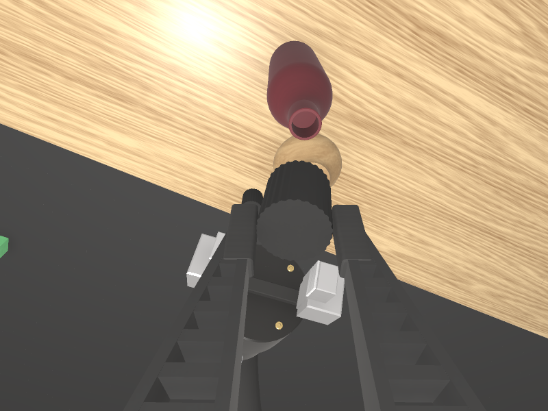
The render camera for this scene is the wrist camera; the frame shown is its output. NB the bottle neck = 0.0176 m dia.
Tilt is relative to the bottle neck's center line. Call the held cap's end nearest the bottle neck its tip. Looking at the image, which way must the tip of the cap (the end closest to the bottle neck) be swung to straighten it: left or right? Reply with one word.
left
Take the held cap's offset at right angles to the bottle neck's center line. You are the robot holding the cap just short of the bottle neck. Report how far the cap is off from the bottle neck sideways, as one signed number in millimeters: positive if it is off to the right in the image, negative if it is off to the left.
-7 mm
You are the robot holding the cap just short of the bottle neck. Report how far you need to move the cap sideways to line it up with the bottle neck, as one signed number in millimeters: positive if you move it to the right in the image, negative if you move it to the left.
+7 mm
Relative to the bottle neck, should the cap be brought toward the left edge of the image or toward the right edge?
It should be brought toward the right edge.
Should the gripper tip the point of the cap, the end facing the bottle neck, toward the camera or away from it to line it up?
Toward the camera
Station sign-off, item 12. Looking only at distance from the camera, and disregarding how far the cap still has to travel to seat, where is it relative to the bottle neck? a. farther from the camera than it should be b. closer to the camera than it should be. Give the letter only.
b
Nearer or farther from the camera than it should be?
nearer
